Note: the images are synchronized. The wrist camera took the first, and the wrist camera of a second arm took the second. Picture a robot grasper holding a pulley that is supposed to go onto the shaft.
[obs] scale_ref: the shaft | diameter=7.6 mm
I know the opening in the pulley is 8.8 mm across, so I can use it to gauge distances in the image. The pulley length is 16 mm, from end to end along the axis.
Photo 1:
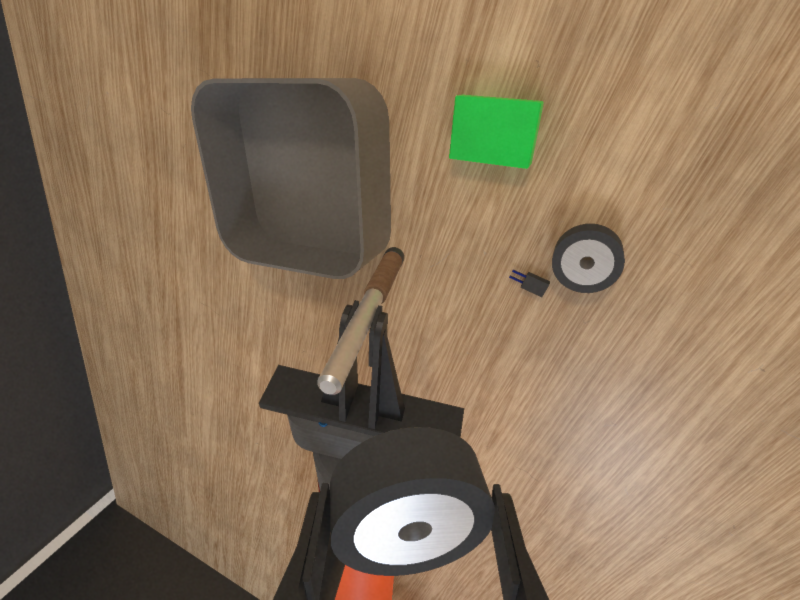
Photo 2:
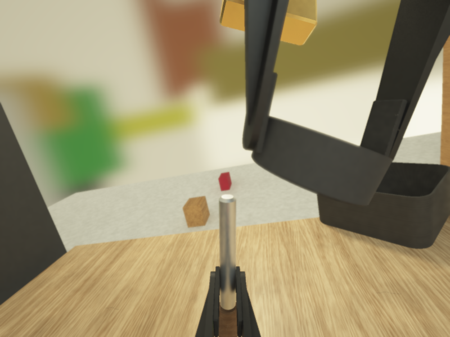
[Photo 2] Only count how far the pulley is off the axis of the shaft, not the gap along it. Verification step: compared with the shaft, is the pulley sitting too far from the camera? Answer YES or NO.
NO

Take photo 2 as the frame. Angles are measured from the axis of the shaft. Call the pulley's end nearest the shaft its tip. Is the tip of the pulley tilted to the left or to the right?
The tip is tilted to the left.

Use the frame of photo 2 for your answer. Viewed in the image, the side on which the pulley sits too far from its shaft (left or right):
Right

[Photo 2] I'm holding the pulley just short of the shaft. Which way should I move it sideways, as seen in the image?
Left.

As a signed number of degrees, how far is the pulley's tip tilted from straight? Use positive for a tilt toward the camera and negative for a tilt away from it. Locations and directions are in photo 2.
+3.9°

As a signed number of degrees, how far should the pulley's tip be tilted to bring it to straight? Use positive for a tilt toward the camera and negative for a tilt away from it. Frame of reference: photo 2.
-3.9°
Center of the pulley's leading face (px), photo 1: [405, 477]
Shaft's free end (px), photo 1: [328, 387]
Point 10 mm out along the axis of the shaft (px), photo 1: [315, 411]
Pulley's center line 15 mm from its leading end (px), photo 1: [414, 528]
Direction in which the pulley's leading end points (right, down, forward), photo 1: [-0.15, -0.52, 0.84]
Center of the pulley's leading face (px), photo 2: [305, 178]
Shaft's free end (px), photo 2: [227, 196]
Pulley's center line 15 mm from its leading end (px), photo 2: [323, 138]
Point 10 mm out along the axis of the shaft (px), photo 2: [227, 174]
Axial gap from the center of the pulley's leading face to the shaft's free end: 12.7 mm
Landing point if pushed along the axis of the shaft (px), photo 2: [302, 210]
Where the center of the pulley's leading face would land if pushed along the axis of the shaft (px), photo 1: [412, 442]

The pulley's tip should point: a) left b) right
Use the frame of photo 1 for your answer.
b

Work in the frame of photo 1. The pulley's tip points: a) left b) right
a

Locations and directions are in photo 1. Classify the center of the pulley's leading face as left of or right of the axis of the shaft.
Right

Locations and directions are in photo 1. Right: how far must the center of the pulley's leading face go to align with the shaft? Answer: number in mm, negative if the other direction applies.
-29.7
